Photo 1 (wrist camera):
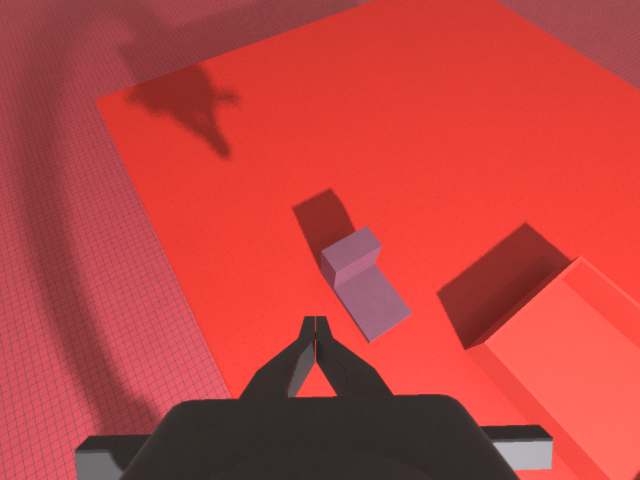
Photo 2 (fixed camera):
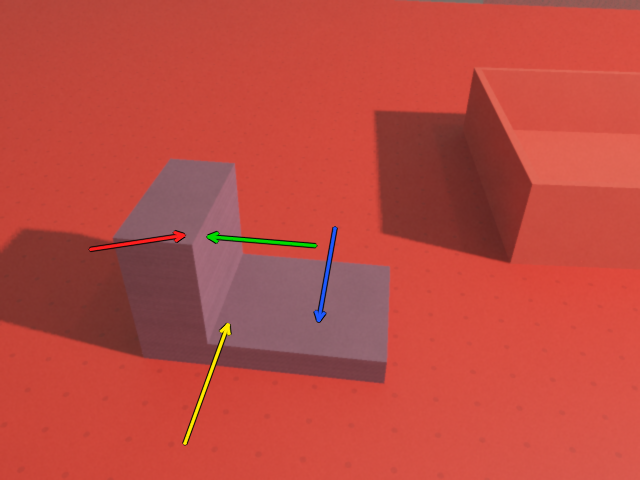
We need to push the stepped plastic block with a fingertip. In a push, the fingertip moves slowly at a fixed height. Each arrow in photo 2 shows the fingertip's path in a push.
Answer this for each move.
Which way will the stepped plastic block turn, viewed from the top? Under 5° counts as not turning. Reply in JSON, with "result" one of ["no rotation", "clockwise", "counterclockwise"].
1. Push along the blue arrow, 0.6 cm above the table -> {"result": "clockwise"}
